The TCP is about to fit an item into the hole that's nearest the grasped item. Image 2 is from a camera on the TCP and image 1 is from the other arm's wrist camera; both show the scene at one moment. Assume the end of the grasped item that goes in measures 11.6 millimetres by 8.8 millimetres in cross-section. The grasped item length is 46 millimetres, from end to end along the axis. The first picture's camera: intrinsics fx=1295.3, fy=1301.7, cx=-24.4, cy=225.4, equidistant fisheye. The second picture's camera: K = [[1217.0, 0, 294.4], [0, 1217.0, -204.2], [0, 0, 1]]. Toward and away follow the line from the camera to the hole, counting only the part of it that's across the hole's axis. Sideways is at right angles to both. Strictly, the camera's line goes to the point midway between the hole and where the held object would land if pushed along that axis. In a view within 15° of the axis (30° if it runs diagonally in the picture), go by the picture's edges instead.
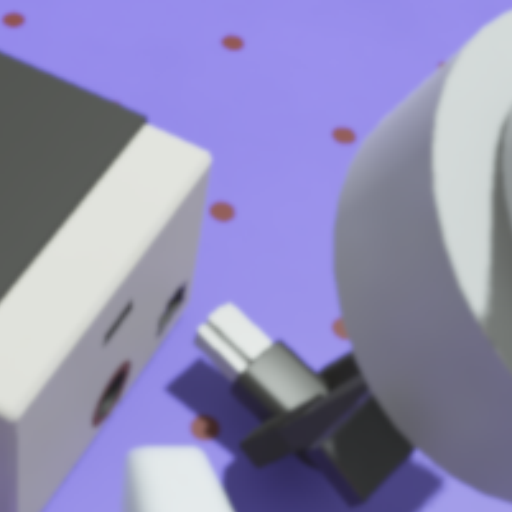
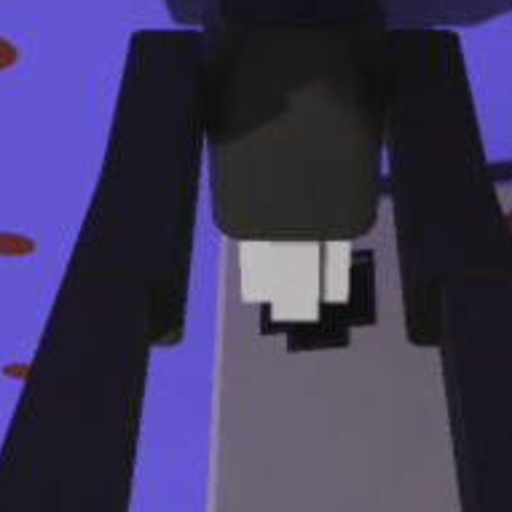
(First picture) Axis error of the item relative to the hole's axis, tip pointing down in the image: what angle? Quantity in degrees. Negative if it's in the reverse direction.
-16

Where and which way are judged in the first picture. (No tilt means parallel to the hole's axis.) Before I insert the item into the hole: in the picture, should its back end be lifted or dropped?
Lifted

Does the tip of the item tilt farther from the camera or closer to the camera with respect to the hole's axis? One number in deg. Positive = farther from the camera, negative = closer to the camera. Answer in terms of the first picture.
+1

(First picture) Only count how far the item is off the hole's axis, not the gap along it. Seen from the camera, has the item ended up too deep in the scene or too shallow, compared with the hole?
Too shallow

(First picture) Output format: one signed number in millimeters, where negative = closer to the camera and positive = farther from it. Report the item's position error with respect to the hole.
-1.8
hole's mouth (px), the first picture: (171, 309)
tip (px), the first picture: (210, 322)
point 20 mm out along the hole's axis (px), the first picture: (243, 345)
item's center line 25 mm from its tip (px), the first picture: (284, 392)
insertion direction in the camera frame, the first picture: [-0.82, -0.42, 0.38]
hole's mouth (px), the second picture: (317, 291)
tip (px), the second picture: (294, 275)
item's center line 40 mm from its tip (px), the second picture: (294, 36)
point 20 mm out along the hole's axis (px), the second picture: (274, 218)
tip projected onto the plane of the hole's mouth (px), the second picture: (316, 311)
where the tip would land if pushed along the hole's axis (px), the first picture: (172, 303)
